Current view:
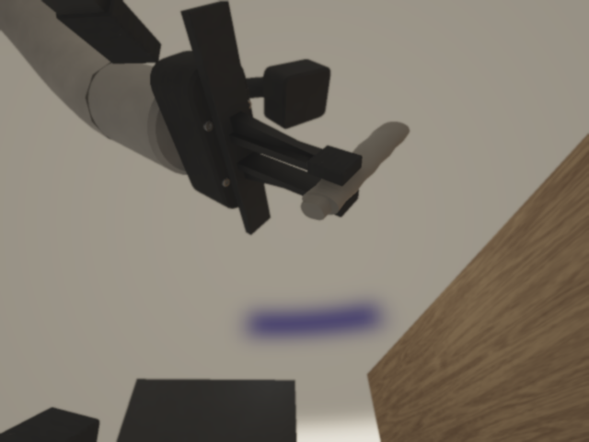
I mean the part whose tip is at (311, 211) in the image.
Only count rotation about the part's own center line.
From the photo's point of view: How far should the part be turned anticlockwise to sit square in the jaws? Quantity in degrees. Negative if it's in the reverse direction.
-15

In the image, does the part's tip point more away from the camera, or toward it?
toward
